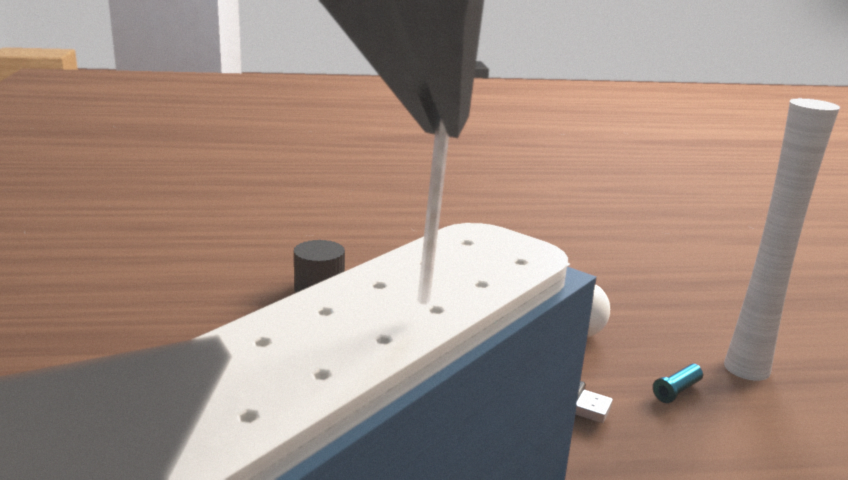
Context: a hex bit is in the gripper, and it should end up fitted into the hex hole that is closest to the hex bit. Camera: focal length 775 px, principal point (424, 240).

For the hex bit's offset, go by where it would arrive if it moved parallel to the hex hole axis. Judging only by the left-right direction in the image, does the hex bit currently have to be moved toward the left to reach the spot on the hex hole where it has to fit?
No
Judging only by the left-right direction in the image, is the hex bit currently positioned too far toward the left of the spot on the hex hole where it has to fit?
Yes
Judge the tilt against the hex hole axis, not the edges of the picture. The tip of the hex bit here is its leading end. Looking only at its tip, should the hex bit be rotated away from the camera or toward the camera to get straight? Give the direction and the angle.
Toward the camera, 2°
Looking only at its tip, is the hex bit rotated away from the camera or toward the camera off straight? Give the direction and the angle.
Away from the camera, 2°
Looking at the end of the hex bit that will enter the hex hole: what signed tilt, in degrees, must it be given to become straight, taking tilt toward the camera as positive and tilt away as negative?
2°
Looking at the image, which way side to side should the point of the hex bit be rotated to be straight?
Right
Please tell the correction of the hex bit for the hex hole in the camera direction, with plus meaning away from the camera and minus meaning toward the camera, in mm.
+5 mm
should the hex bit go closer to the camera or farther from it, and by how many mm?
farther from the camera, 5 mm
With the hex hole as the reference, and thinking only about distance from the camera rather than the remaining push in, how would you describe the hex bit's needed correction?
Further from the camera
